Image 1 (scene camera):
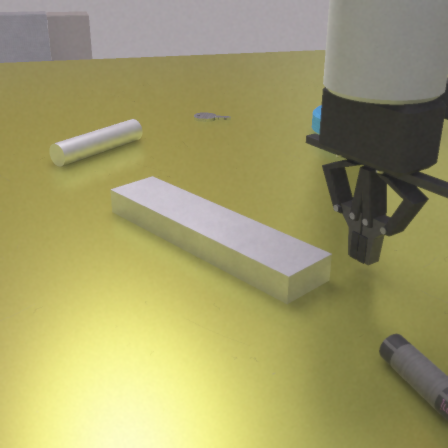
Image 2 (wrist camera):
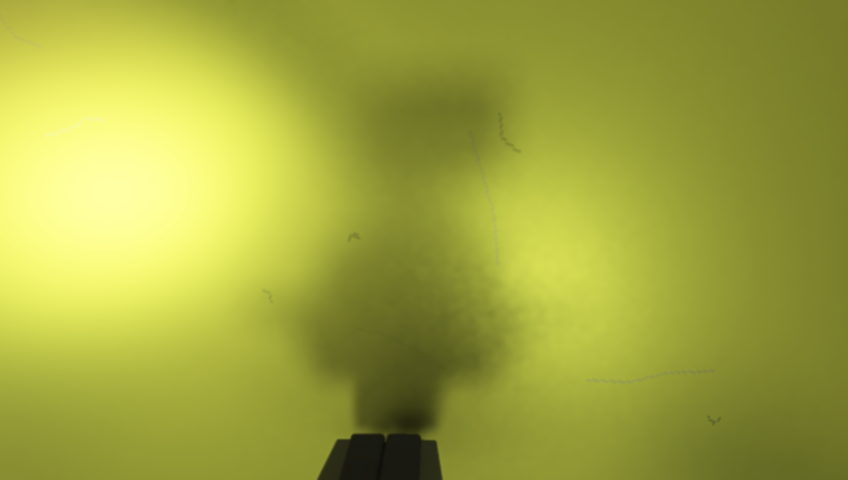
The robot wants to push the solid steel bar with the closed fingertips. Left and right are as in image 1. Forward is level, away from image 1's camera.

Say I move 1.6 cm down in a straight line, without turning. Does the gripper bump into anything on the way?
Yes
